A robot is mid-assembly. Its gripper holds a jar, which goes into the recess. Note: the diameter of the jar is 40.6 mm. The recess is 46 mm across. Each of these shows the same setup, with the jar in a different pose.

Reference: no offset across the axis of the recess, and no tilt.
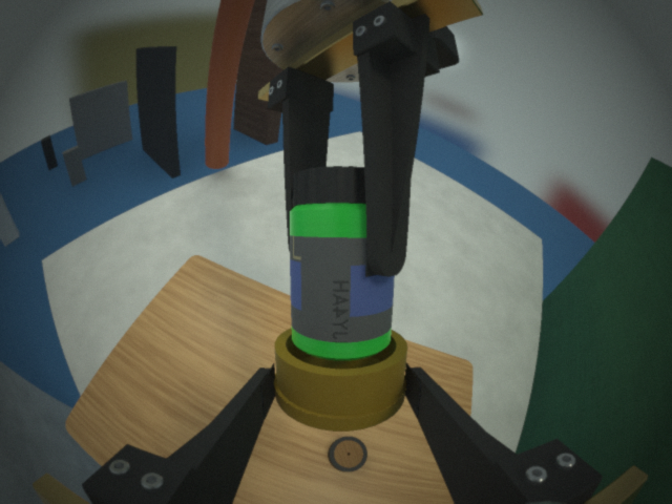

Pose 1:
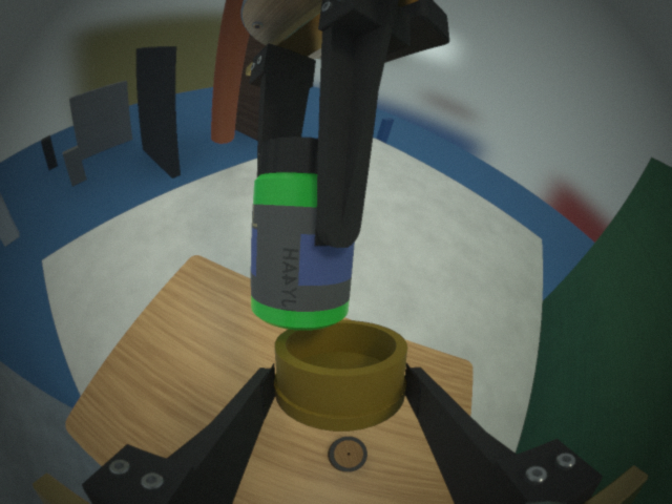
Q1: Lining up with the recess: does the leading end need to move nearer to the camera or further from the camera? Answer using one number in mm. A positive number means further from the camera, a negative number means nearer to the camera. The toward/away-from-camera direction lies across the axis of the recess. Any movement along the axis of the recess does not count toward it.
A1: -5
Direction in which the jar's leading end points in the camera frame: [-0.07, 0.98, 0.18]
